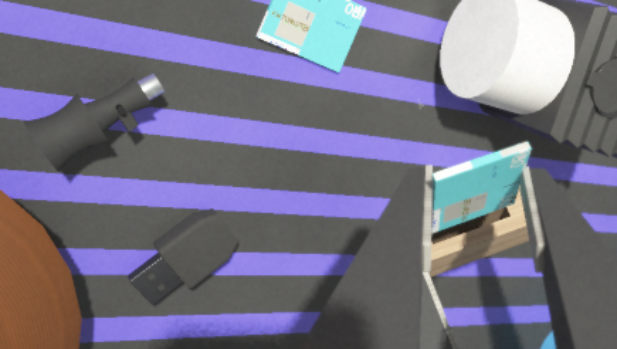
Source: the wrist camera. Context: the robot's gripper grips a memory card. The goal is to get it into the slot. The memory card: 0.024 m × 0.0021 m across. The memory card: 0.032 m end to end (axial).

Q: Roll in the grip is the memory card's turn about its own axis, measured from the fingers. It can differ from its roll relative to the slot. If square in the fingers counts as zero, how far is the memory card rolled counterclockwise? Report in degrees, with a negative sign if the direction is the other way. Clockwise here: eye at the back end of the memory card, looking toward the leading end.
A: +22.2
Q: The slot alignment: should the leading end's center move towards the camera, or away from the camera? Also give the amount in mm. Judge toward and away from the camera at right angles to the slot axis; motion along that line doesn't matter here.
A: away, 9.1 mm
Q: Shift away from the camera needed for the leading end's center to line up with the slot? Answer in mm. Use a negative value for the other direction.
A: +9.1
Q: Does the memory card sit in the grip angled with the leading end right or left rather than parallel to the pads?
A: left
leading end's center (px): [472, 215]
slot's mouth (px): [469, 224]
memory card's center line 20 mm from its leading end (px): [478, 183]
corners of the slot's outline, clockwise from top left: [427, 232], [505, 204], [510, 216], [432, 244]
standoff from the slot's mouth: 27.8 mm
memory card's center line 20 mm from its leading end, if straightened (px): [478, 183]
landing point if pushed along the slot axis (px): [465, 251]
